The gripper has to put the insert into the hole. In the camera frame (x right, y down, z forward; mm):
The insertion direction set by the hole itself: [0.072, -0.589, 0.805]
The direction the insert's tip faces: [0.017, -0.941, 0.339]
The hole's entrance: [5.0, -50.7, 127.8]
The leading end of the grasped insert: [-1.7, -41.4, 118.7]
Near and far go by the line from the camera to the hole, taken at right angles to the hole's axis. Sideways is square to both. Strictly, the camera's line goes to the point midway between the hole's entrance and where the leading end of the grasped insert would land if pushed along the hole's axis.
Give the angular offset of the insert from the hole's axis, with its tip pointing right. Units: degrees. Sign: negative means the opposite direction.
-9

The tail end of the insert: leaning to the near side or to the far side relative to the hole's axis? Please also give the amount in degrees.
far side, 33°

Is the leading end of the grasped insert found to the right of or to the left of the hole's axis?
left

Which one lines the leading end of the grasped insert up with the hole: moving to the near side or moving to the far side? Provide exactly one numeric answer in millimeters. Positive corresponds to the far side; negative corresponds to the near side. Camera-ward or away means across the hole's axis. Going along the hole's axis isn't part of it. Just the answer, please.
-3.3
